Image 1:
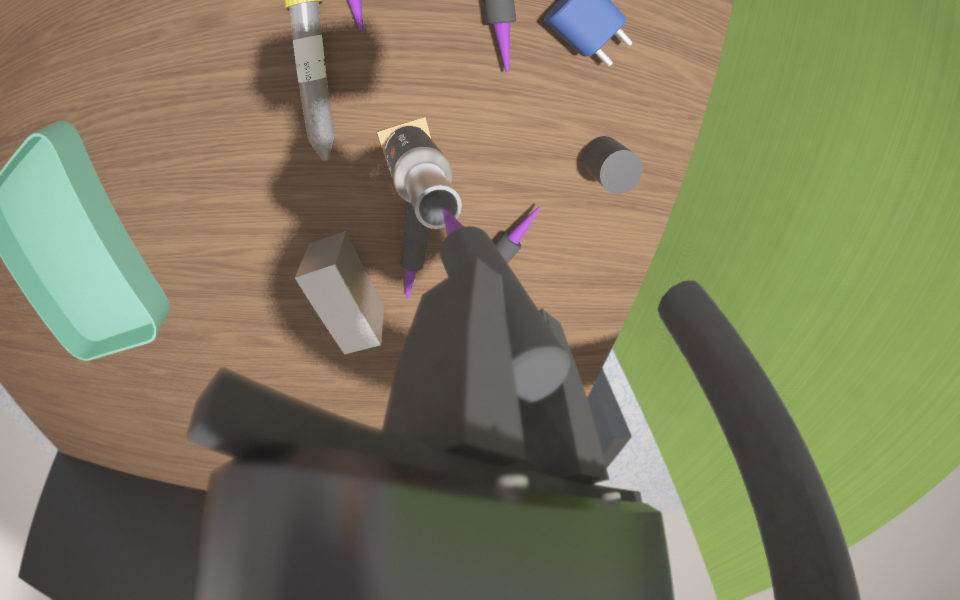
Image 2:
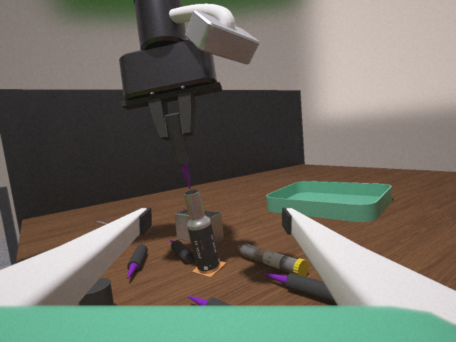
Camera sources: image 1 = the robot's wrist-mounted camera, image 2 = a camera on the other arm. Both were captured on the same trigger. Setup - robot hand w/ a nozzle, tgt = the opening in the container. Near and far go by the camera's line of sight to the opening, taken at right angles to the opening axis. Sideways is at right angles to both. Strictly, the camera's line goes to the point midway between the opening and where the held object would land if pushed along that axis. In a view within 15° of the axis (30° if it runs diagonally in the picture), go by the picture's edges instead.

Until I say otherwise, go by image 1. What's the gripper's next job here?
It's lined up and straight, so guide it straight in.
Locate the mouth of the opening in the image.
[438, 207]
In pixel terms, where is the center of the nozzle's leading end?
[444, 211]
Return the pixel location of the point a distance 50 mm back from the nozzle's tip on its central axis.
[484, 284]
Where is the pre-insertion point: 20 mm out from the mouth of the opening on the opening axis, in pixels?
[449, 229]
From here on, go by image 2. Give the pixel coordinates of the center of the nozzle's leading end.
[189, 188]
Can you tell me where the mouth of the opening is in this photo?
[191, 192]
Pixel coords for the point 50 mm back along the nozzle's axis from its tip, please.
[179, 146]
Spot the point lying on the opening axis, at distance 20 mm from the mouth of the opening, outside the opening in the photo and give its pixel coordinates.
[187, 175]
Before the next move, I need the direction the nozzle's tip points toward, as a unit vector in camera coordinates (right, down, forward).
[0.19, 0.95, 0.26]
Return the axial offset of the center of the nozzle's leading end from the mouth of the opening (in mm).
5 mm
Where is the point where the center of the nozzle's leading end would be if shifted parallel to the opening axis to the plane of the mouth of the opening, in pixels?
[190, 192]
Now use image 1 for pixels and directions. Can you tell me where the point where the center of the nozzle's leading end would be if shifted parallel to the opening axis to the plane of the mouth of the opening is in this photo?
[442, 206]
